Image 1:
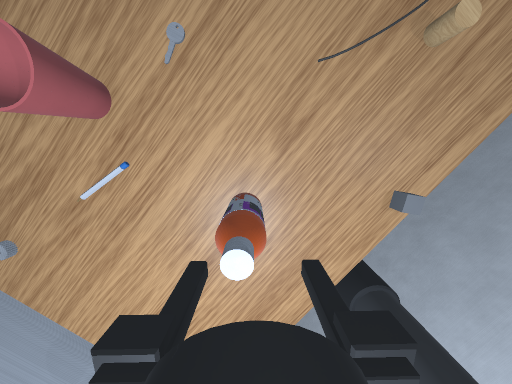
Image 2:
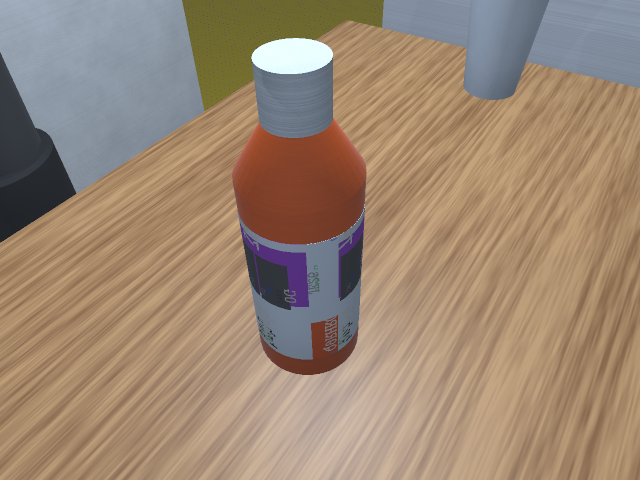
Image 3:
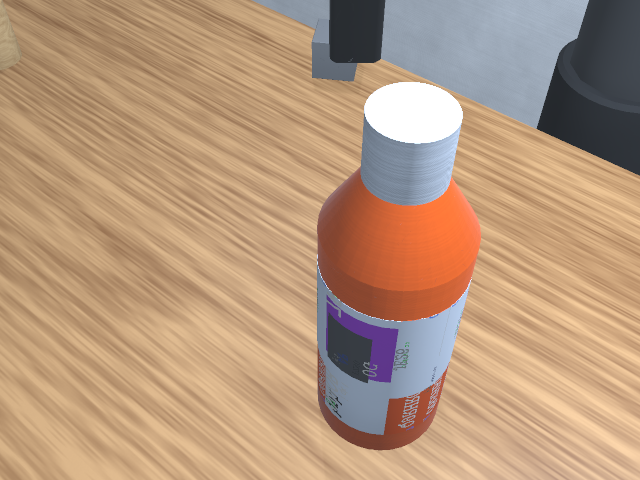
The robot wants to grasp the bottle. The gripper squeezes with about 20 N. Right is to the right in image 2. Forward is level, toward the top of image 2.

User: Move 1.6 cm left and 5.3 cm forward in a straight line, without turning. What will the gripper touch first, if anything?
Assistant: Nothing
